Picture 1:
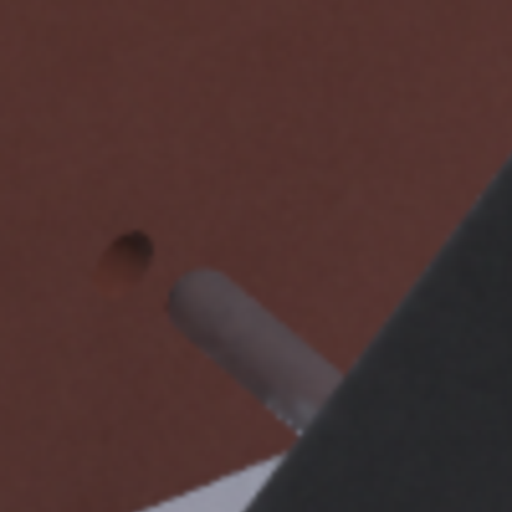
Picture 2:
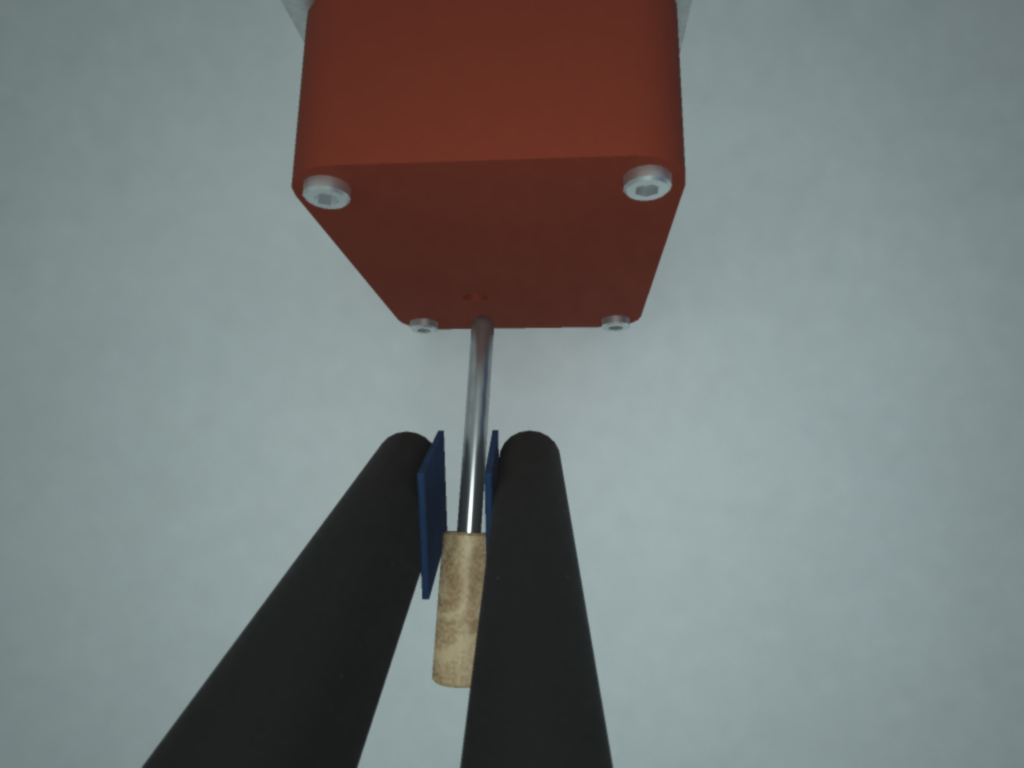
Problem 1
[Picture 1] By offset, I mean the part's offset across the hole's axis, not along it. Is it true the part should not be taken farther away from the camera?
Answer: Yes

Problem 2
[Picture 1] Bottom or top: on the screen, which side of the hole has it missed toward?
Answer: top

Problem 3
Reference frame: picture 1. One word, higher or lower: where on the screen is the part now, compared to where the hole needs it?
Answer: higher

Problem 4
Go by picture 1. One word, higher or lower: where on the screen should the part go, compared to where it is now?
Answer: lower

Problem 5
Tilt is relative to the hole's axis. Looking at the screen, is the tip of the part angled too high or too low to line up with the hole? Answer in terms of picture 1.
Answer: Too high
